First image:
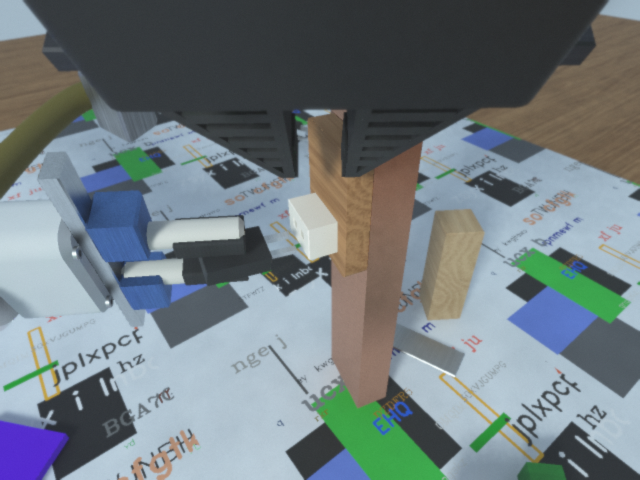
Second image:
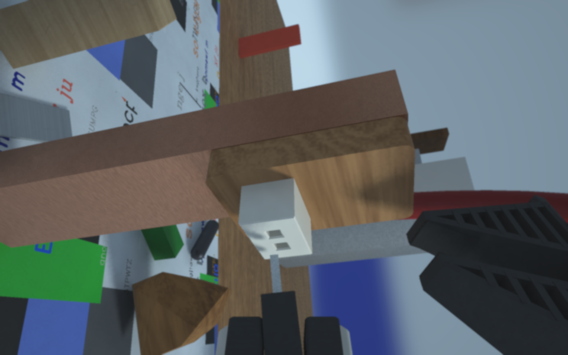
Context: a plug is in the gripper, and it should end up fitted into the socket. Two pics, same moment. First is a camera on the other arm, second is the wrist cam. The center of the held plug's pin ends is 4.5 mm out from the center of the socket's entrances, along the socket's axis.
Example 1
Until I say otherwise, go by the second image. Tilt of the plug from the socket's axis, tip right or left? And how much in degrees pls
6° left
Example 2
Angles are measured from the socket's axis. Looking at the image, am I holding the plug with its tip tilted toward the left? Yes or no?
Yes
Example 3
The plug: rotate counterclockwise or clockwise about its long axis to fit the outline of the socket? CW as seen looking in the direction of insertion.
Counterclockwise
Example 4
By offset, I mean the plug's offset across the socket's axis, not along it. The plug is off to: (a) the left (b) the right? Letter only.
a
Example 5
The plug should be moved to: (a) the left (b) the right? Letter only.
b
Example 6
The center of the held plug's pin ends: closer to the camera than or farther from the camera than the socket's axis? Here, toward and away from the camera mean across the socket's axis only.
Farther
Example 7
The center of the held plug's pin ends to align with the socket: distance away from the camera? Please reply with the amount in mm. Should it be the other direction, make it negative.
-4.8
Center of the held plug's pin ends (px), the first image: (292, 242)
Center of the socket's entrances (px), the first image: (298, 229)
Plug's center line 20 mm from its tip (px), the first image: (245, 252)
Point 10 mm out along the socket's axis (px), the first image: (276, 235)
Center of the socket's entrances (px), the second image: (277, 240)
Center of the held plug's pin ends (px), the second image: (274, 261)
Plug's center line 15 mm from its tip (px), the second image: (279, 313)
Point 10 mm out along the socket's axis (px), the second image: (277, 273)
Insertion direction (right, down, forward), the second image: [0.00, -0.80, 0.60]
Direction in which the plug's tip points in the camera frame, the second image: [-0.10, -0.81, 0.58]
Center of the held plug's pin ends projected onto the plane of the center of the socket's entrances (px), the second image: (274, 247)
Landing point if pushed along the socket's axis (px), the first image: (302, 239)
